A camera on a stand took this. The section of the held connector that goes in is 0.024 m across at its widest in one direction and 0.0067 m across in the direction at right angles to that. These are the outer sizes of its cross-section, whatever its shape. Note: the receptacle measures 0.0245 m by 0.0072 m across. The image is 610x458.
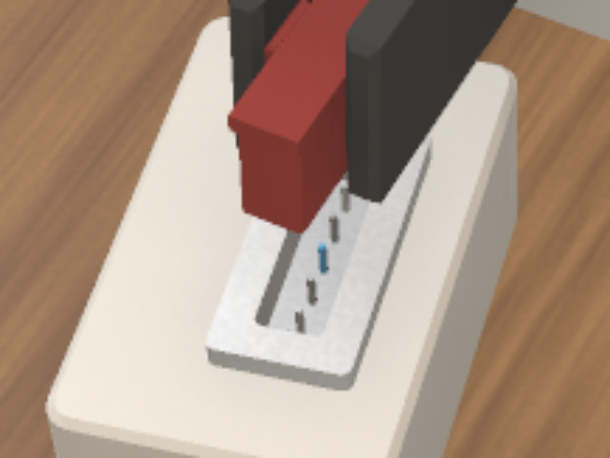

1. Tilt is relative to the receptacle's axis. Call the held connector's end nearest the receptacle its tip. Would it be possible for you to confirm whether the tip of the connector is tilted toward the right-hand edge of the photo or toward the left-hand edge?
It is tilted toward the left-hand edge.
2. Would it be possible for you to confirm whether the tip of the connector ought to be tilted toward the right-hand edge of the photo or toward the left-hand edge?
It ought to be tilted toward the right-hand edge.
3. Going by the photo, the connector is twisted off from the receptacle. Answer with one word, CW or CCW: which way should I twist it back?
CCW
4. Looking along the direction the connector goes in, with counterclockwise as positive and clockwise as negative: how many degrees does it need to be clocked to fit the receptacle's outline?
11.7°
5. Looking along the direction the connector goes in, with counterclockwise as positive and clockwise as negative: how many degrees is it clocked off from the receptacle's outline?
-11.7°
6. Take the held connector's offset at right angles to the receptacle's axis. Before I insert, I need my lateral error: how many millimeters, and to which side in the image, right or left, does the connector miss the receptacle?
1.7 mm, right
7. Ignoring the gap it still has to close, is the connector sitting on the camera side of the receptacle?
Yes
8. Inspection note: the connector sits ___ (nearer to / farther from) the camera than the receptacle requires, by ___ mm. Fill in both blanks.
Nearer to, 4.1 mm
